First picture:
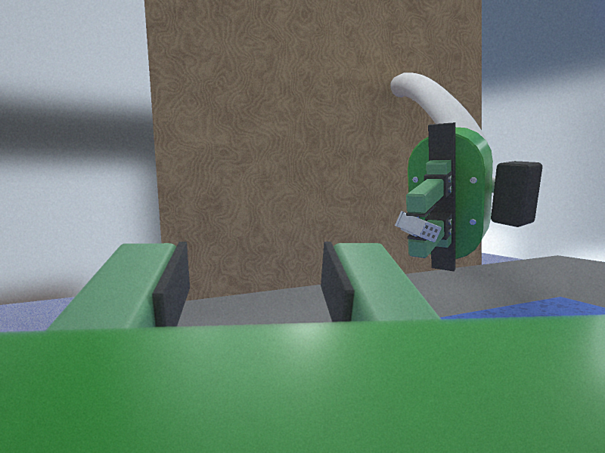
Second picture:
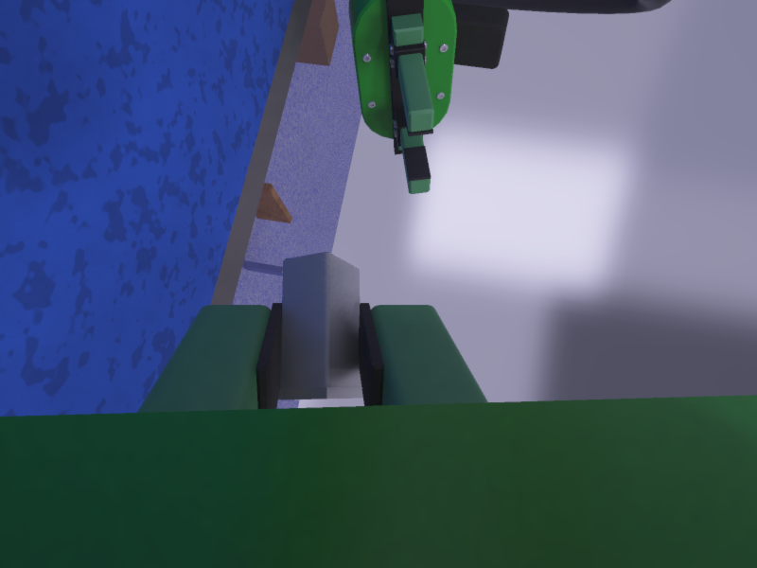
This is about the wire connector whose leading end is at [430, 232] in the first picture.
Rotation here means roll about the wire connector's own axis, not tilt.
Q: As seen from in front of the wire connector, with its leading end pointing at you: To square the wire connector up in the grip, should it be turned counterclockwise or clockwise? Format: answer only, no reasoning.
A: counterclockwise
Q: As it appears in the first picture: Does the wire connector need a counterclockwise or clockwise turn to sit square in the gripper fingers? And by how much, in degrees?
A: 31° counterclockwise
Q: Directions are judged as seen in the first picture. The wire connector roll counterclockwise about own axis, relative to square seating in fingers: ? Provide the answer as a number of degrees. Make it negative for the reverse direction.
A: -31
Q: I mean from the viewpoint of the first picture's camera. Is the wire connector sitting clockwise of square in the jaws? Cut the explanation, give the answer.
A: yes
